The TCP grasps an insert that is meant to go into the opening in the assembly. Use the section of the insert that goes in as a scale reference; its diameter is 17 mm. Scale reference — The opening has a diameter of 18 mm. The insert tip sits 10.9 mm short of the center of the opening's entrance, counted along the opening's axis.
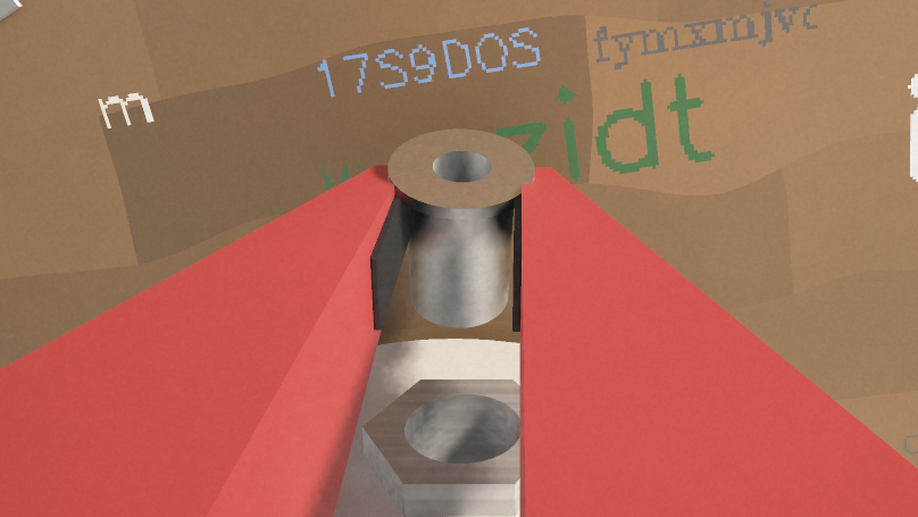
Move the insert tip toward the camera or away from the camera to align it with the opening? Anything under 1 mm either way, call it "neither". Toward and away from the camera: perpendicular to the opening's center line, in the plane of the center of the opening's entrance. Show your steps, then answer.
Tip at (459, 294), opening at (463, 426)
Gap along the axis ≈ 10.9 mm
Pushed straight in, it lands at (460, 348)
Its miss has a component of 77.4 px away from the camera
Scale that way ≈ 3.28 px/mm
Offset = 77.4 / 3.28 = 23.6 mm
Answer: toward
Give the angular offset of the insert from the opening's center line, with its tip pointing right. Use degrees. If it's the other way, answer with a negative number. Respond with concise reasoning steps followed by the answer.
Tip at (459, 294)
20 mm back along its center line: (461, 200)
If it were straight, that would be at (458, 186)
The difference has a component of 2.9 px right
At about 6.13 px/mm, that's 2.9 / 6.13 = 0.5 mm
Its rear end leans asin(0.5 / 20) = 1° that way, so its tip points left
Answer: -1
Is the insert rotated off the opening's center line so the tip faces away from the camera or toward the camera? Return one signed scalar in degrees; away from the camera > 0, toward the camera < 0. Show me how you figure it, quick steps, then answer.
If it were straight, the insert would be seen about 64° from end-on
It's seen about 49° from end-on
Its rear end leans 64 - 49 = 15° toward the camera, so its tip points away from the camera
Answer: +15
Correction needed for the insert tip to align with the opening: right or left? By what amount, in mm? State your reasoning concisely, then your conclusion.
Tip at (459, 294), opening at (463, 426)
Gap along the axis ≈ 10.9 mm
Pushed straight in, it lands at (460, 348)
Its miss has a component of 2.4 px left
Scale that way ≈ 6.03 px/mm
Offset = 2.4 / 6.03 = 0.4 mm
Answer: right, 0.4 mm
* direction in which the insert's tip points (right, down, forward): [-0.06, 0.81, 0.58]
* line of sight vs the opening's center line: 55 degrees
